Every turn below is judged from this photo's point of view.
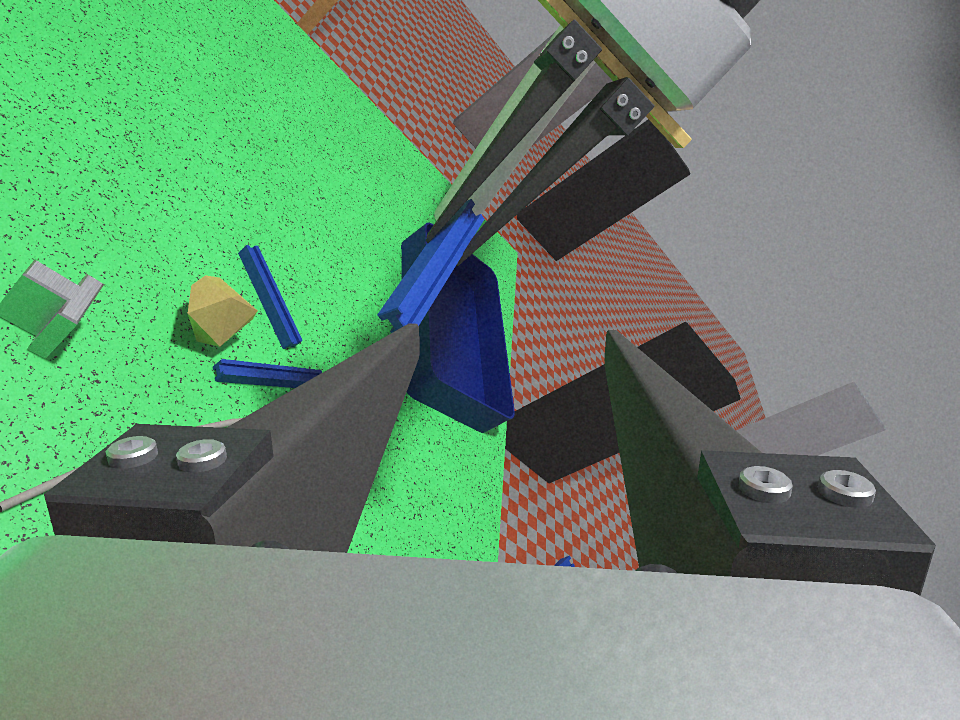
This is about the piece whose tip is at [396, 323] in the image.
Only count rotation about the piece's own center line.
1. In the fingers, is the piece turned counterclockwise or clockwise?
Clockwise
